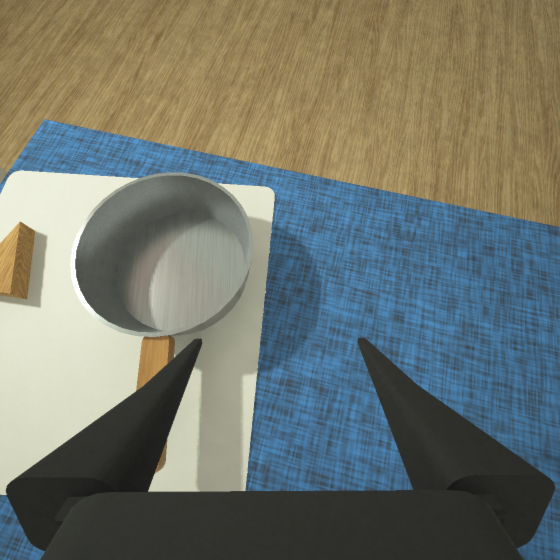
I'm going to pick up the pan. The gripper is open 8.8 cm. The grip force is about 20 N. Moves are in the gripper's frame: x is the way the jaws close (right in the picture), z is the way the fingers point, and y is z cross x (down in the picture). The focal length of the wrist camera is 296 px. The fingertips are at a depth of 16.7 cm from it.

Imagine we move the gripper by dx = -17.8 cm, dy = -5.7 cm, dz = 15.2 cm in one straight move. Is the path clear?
Yes.

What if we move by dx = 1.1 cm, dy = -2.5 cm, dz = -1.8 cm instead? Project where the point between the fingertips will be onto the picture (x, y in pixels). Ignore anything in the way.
(303, 316)

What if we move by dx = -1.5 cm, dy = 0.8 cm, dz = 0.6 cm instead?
(254, 347)
